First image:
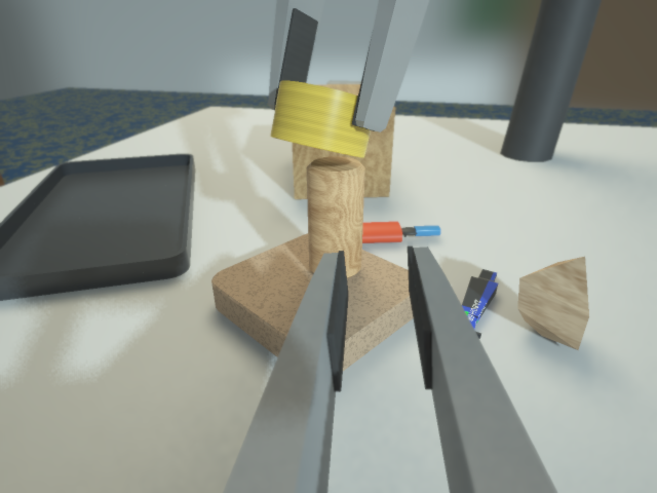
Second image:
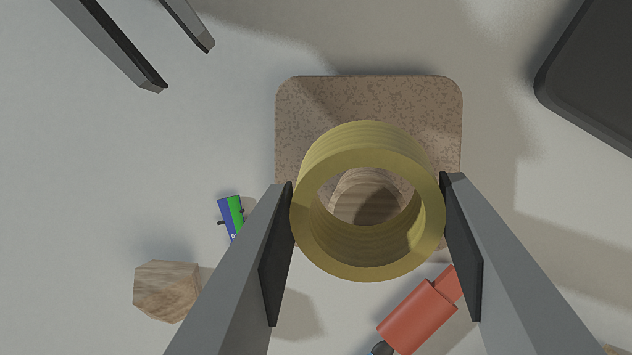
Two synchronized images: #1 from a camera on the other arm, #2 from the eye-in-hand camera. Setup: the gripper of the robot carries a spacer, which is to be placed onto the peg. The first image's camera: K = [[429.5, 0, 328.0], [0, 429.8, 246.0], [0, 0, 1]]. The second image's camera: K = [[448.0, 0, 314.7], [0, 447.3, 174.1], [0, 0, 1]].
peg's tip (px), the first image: (335, 163)
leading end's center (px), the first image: (317, 147)
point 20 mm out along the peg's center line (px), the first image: (335, 113)
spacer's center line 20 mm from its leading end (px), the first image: (328, 93)
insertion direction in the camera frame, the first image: [0.00, 0.88, 0.47]
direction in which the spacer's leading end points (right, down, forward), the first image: [-0.22, 0.95, 0.23]
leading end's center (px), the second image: (365, 183)
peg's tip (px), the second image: (367, 216)
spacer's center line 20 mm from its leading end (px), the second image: (366, 220)
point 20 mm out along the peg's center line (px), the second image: (367, 231)
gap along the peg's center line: 9.0 mm
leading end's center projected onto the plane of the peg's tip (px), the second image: (364, 179)
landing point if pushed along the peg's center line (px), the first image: (317, 170)
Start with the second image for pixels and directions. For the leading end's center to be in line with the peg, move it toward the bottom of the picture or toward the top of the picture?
down
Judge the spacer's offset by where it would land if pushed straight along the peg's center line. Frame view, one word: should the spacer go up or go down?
down
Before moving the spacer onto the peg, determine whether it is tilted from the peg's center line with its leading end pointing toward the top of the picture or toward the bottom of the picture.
up
